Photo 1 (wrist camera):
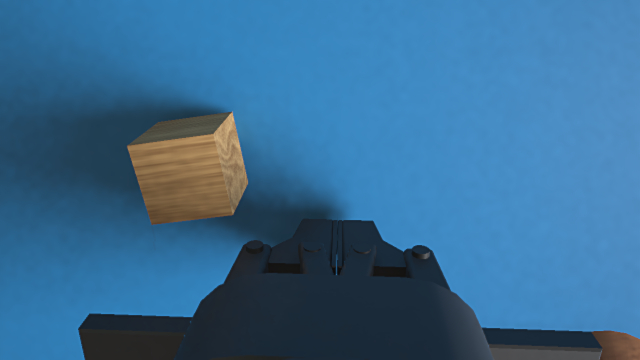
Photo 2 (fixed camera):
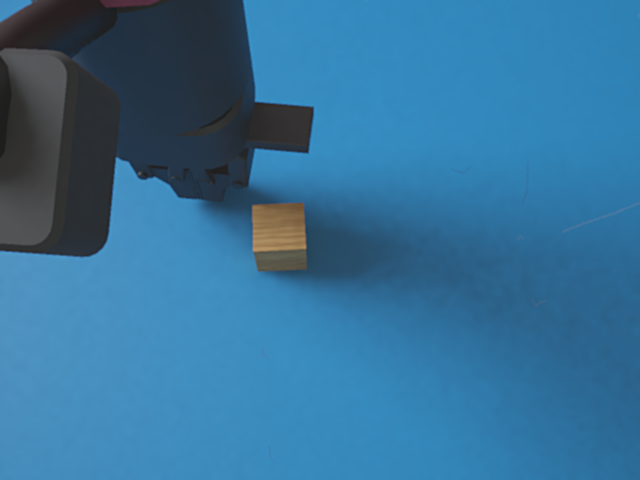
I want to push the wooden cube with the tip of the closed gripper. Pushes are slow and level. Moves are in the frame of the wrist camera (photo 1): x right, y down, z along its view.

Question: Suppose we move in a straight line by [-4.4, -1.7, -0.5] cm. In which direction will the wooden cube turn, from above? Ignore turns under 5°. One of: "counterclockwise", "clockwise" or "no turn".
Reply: clockwise

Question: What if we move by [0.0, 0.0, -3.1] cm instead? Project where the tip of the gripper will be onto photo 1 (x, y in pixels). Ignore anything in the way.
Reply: [341, 263]
